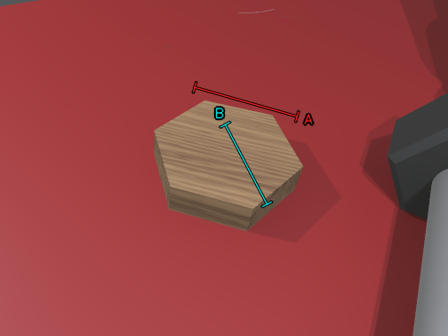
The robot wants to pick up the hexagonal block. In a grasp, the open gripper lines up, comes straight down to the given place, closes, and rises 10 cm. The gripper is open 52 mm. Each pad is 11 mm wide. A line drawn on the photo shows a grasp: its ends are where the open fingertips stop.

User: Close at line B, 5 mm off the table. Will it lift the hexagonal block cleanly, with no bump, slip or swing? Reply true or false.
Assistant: false
